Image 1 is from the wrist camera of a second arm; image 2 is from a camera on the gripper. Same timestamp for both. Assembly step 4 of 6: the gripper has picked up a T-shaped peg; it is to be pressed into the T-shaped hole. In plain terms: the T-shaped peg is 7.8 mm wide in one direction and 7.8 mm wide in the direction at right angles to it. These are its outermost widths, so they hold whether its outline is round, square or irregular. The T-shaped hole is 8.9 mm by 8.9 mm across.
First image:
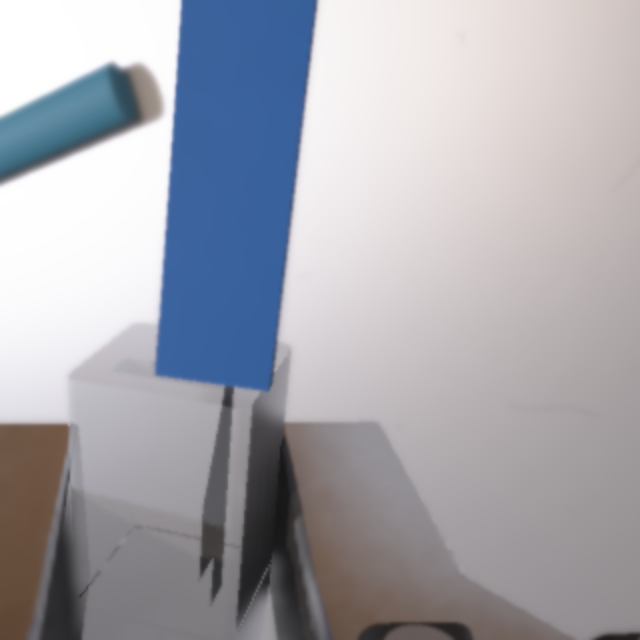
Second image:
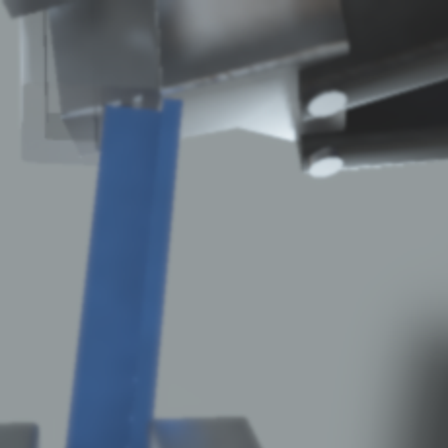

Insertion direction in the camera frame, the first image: [-0.04, 0.87, 0.49]
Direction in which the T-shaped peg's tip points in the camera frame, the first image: [-0.08, 0.92, 0.37]
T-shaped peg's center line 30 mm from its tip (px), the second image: [114, 390]
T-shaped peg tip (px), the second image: [142, 120]
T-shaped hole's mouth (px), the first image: [185, 360]
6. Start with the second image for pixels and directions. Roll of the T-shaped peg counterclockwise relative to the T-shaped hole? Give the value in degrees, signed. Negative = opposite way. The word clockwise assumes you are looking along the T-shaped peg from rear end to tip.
+5.7
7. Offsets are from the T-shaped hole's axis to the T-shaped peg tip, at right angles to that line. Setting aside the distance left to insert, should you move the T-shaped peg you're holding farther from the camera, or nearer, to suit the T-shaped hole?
Farther
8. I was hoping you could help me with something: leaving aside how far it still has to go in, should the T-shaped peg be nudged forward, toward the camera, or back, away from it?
back
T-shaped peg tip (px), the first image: [221, 370]
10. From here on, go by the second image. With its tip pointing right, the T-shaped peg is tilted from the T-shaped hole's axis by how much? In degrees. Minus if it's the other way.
+7.7
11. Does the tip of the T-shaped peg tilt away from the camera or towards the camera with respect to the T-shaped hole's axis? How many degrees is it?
Away, 1.3°
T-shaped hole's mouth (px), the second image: [87, 128]
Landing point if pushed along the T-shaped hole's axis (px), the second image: [141, 104]
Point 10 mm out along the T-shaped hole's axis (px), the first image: [189, 231]
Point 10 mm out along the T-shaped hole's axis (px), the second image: [90, 211]
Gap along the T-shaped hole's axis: 1.9 mm
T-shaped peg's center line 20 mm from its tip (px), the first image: [252, 60]
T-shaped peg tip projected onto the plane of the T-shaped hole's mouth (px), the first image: [220, 394]
